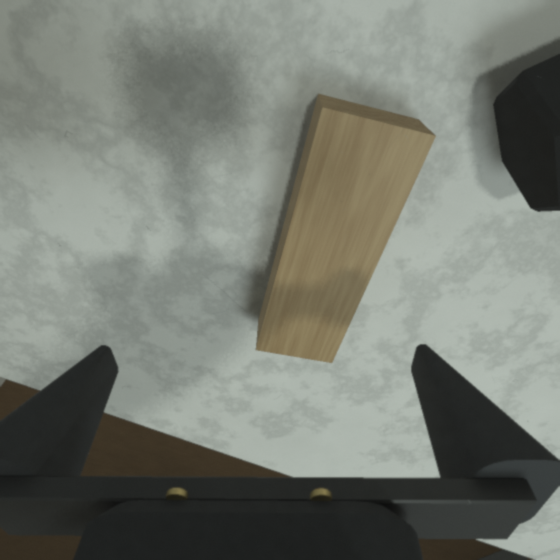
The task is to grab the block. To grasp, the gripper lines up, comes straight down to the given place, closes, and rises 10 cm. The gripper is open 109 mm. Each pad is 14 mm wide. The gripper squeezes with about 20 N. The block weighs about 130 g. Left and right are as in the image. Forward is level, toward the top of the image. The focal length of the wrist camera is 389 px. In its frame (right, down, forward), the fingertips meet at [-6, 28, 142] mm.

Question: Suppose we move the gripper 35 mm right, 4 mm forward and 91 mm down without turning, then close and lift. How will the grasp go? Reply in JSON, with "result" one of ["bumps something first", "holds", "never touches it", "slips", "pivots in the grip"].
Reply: {"result": "holds"}

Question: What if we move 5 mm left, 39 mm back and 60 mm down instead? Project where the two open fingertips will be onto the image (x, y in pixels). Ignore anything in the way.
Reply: [162, 324] and [360, 323]

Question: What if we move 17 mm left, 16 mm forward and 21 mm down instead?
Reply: [80, 287] and [363, 285]

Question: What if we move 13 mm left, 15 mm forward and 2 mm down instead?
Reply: [68, 324] and [382, 322]

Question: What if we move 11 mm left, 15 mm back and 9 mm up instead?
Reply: [86, 402] and [381, 402]
